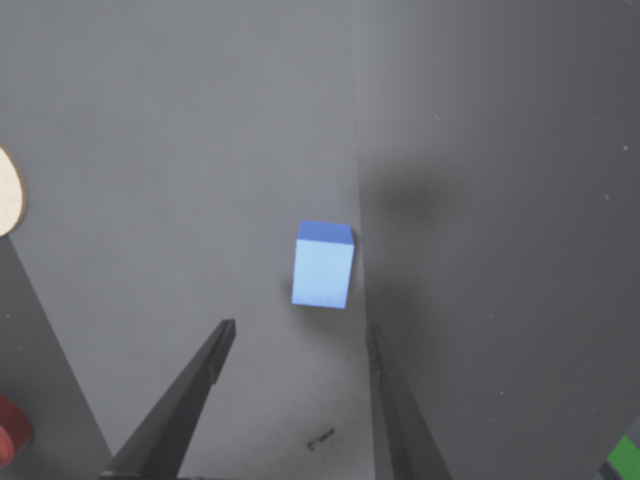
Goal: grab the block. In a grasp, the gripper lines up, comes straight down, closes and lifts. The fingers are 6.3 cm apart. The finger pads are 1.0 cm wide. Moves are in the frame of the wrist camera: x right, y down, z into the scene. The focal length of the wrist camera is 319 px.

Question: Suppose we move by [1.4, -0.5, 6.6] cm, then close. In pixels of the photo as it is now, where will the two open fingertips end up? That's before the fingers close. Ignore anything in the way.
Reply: [281, 293] and [372, 295]

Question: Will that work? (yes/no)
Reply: yes

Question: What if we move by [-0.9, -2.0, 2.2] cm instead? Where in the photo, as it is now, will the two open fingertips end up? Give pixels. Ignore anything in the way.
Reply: [229, 279] and [343, 282]

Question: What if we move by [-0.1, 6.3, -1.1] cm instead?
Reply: [228, 472] and [367, 476]

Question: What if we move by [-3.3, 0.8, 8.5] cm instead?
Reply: [221, 306] and [305, 308]

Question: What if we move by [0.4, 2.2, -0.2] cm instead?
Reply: [243, 373] and [374, 376]

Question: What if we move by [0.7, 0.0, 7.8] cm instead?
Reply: [273, 297] and [360, 299]

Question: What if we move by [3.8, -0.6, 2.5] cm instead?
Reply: [314, 303] and [425, 305]

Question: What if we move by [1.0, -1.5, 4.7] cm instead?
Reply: [271, 282] and [371, 284]

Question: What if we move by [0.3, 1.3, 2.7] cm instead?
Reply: [253, 336] and [363, 339]
